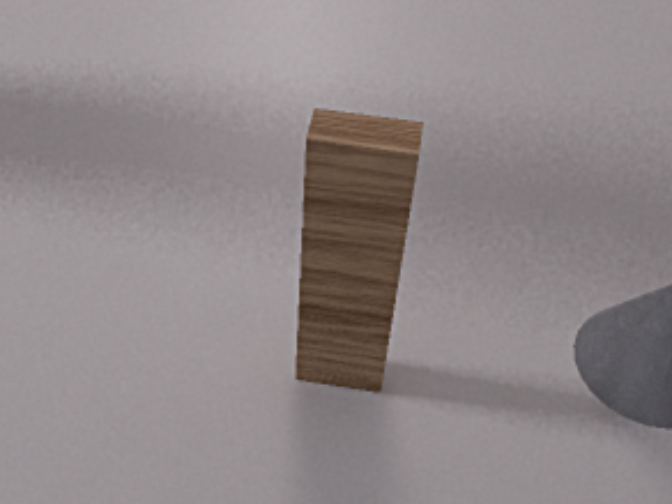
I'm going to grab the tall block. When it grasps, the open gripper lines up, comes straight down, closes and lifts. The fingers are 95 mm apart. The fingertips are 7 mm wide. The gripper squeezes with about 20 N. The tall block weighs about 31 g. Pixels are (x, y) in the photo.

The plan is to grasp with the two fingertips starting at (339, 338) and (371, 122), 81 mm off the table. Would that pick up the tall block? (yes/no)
yes
